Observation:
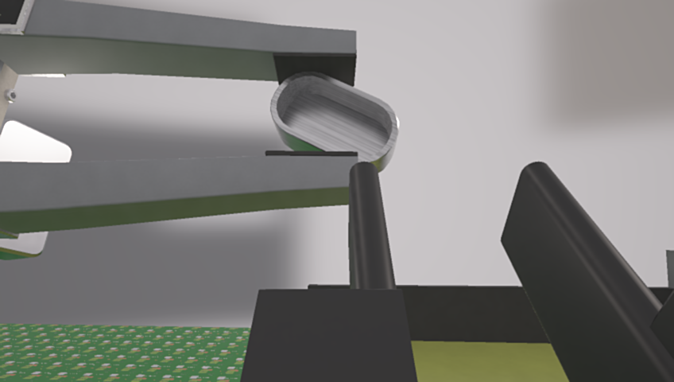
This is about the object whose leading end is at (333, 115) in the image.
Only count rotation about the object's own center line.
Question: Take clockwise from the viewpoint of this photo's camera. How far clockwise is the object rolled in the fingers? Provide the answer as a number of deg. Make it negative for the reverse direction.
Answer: +28

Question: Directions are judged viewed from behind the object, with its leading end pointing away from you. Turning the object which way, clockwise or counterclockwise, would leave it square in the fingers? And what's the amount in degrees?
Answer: Clockwise, 28 degrees

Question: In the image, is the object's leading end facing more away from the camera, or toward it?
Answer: Toward
